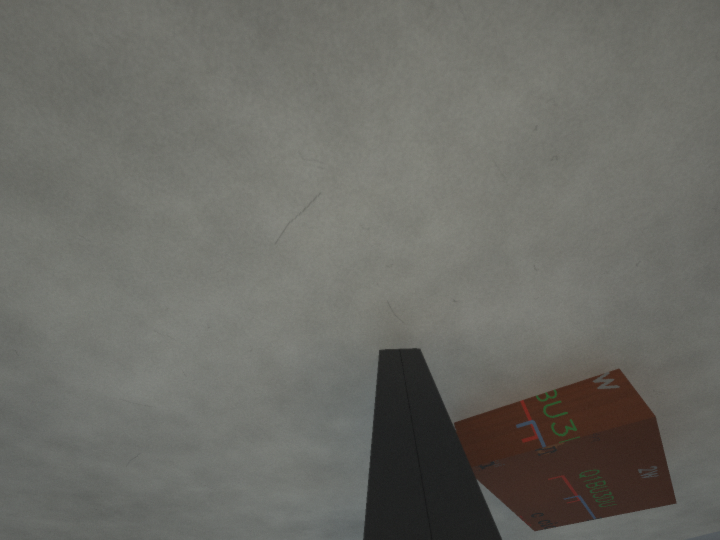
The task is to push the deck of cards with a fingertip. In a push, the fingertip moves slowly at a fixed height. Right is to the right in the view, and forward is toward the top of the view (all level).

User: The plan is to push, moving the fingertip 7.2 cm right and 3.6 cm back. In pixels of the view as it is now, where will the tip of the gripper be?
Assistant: (576, 415)

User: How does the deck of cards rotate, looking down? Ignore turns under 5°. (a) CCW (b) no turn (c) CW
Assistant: c

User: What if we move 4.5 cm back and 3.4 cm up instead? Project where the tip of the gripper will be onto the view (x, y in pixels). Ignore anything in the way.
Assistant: (400, 533)

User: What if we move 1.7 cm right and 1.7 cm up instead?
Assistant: (462, 406)
